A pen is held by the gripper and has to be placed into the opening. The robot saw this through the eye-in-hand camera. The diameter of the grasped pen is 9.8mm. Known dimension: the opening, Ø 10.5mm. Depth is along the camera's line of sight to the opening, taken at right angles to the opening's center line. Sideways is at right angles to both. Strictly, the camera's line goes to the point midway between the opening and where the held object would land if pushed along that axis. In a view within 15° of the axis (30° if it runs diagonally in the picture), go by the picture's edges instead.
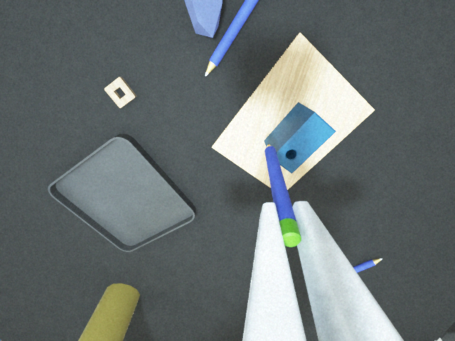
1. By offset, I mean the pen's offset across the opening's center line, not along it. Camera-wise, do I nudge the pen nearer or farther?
farther
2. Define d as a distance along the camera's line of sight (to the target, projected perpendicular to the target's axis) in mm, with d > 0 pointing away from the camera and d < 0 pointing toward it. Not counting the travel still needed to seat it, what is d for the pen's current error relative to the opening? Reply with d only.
-23.5
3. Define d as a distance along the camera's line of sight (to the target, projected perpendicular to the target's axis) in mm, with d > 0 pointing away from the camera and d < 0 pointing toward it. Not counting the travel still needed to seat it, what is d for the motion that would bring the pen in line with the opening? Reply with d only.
23.5
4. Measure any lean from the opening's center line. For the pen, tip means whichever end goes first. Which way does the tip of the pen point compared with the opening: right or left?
Right
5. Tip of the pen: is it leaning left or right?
Right.
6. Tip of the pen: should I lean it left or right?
Left.
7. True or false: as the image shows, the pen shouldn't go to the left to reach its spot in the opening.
True
